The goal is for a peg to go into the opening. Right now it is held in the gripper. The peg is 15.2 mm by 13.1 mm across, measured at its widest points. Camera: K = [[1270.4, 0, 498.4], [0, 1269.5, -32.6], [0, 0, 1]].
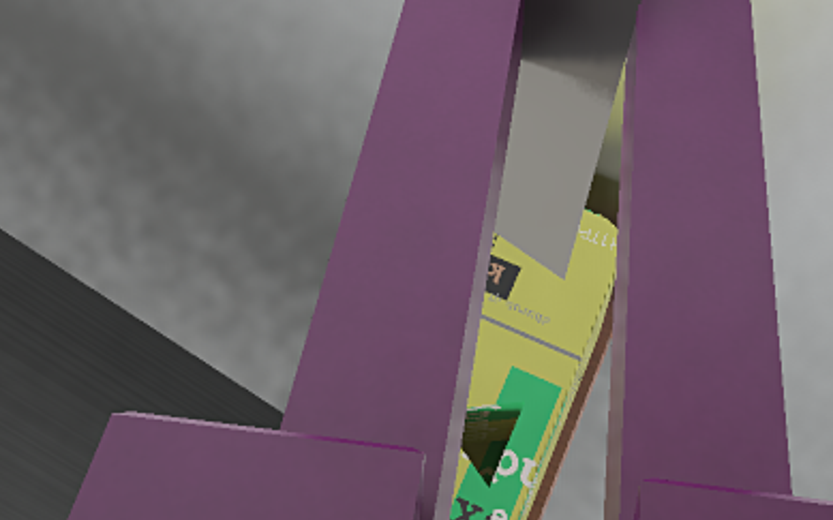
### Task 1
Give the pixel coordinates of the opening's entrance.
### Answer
(483, 432)
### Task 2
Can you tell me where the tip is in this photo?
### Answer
(538, 231)
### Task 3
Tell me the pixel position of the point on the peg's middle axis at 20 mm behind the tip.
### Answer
(558, 149)
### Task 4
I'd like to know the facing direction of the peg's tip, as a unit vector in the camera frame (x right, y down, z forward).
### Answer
[-0.11, 0.70, 0.70]
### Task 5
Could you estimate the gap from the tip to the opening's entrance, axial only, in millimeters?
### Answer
89.9
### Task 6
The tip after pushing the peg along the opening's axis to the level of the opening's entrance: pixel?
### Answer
(510, 413)
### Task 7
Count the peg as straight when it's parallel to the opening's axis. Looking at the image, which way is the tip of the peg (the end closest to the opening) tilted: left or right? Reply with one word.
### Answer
left
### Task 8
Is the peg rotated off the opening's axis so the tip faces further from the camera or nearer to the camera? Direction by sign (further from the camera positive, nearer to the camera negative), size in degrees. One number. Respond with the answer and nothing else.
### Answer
-10
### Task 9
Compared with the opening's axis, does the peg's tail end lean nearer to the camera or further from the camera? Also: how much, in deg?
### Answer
10 degrees further
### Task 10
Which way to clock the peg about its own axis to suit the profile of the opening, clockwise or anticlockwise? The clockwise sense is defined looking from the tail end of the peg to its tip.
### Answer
Clockwise
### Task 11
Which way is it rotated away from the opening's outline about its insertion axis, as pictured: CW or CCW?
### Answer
CCW
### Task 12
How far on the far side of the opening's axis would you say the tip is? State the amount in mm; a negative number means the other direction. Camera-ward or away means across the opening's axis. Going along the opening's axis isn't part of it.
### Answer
4.6
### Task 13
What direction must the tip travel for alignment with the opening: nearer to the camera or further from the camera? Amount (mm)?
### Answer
4.6 mm nearer
